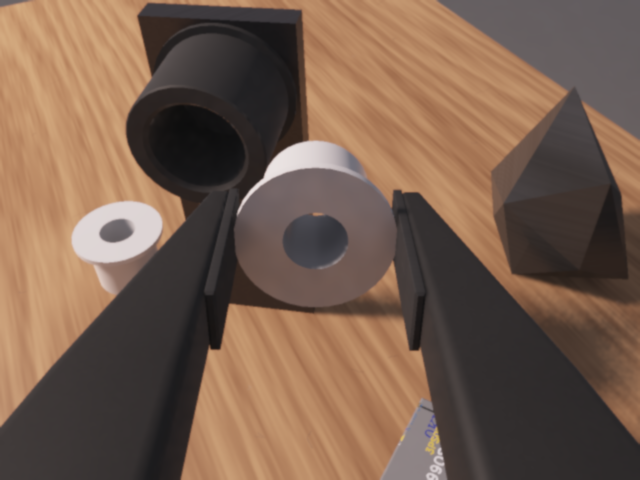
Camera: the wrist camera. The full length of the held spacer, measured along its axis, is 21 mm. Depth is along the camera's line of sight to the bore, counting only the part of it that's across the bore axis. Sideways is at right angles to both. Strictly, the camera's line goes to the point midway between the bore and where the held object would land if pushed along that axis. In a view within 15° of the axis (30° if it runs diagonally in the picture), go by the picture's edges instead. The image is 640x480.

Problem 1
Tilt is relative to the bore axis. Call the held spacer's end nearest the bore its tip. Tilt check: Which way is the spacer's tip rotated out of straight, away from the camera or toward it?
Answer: The tip is rotated 15° away from the camera.
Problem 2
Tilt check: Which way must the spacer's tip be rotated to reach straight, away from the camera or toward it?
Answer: The tip must be rotated 15° toward the camera.
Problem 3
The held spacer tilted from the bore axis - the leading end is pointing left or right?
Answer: left
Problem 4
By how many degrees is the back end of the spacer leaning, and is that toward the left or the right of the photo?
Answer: 5°, toward the right.
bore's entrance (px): [195, 150]
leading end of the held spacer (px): [315, 190]
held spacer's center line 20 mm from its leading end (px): [315, 238]
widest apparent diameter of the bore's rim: 103 px
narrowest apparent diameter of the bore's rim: 75 px
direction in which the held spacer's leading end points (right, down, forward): [0.00, -0.52, 0.85]
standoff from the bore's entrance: 0.86 cm
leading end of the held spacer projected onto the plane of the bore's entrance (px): [322, 166]
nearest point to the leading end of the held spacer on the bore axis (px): [183, 172]
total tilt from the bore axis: 16 deg
